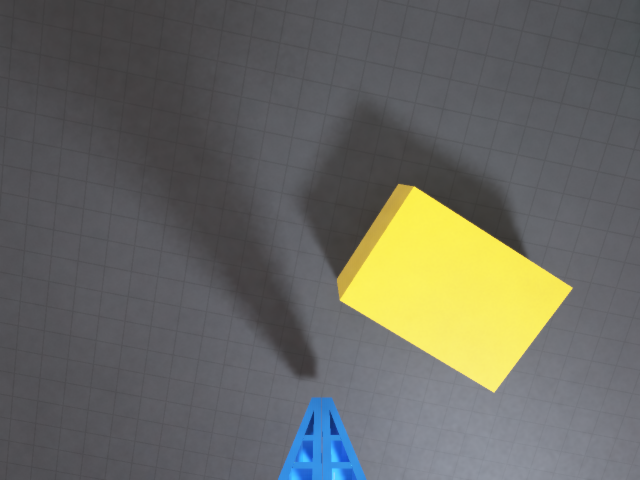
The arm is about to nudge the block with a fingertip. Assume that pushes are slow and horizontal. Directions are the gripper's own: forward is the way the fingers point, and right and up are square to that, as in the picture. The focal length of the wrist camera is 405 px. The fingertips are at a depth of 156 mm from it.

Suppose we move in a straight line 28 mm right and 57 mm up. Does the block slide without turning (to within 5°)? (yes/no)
no
